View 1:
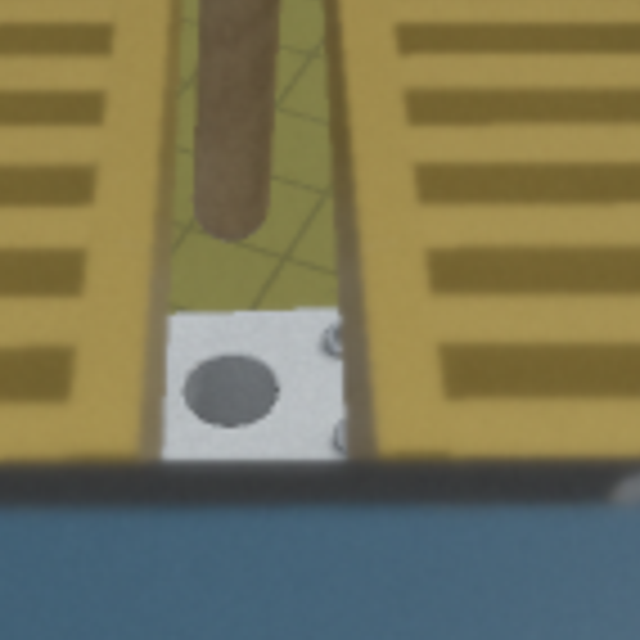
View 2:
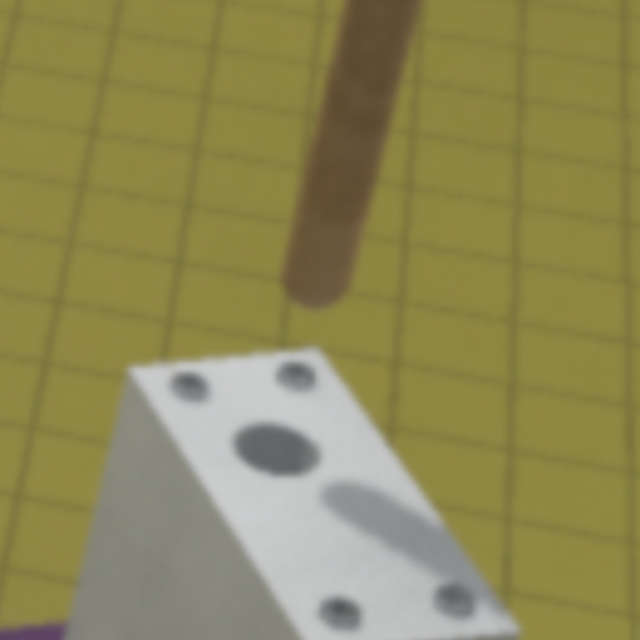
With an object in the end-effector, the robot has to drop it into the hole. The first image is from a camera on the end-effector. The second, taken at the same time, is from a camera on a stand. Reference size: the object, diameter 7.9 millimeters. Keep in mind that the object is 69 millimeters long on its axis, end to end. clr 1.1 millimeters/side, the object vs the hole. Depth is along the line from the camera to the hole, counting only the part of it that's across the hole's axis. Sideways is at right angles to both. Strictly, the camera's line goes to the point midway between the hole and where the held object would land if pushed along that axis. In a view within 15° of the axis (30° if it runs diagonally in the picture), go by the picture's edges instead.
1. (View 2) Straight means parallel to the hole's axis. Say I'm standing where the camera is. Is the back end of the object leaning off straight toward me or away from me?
Away

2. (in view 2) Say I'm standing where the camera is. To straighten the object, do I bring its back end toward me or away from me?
Toward

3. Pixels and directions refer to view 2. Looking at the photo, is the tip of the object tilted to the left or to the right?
To the right.
